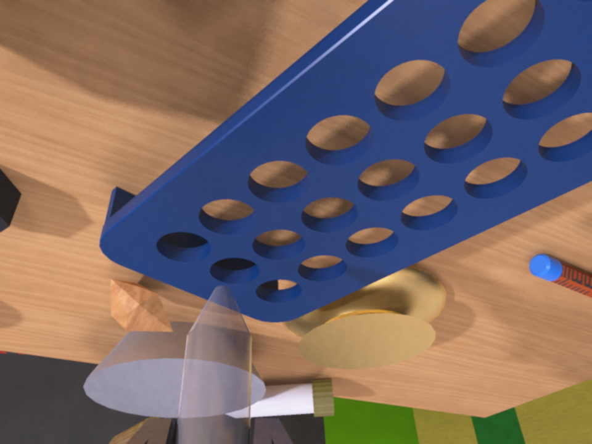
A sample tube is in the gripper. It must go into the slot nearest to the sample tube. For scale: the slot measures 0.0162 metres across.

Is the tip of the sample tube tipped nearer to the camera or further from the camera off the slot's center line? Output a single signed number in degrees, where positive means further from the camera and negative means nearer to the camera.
3
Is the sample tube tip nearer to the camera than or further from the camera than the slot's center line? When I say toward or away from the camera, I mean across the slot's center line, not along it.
nearer
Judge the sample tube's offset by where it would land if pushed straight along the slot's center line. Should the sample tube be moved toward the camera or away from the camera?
away from the camera
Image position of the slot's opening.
[227, 217]
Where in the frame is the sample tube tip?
[222, 289]
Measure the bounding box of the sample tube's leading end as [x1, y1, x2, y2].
[215, 285, 230, 293]
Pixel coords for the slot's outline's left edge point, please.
[198, 216]
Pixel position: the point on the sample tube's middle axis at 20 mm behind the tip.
[217, 367]
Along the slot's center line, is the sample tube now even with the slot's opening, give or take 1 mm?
no
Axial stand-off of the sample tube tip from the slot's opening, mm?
24.8 mm
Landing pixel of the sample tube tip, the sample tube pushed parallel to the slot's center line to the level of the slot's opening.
[226, 210]
